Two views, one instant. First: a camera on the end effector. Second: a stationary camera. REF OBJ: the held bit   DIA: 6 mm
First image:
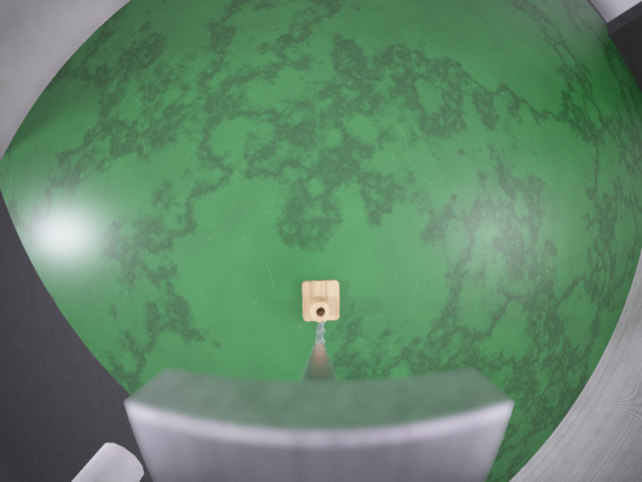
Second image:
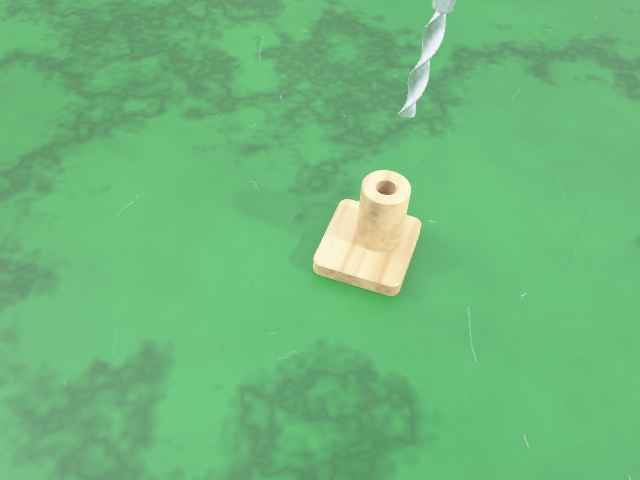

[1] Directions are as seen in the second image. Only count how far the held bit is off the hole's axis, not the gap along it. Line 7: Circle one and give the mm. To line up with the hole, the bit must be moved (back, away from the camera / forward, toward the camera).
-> Back, away from the camera, 1 mm
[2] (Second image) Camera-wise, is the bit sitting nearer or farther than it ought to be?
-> nearer
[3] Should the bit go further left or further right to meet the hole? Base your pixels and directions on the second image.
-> left
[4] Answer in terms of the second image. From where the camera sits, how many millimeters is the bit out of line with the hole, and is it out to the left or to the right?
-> 3 mm, to the right
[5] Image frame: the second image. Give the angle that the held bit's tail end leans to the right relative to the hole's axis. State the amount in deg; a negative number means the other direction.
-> 8
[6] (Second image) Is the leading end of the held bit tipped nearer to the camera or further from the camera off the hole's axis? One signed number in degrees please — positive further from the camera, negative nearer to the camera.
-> -5
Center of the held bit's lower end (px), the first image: (321, 323)
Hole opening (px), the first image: (320, 312)
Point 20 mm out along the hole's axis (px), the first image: (323, 319)
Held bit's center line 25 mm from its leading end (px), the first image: (320, 339)
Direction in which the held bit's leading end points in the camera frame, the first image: [0.03, -0.10, 0.99]
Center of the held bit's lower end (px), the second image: (406, 115)
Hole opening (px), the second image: (386, 186)
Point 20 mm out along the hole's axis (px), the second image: (393, 141)
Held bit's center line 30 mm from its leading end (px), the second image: (435, 27)
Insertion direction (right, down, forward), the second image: [-0.04, 0.66, 0.75]
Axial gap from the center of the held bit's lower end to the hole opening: 32 mm
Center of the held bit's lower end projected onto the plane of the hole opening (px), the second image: (393, 188)
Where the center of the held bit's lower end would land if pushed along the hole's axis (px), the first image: (317, 312)
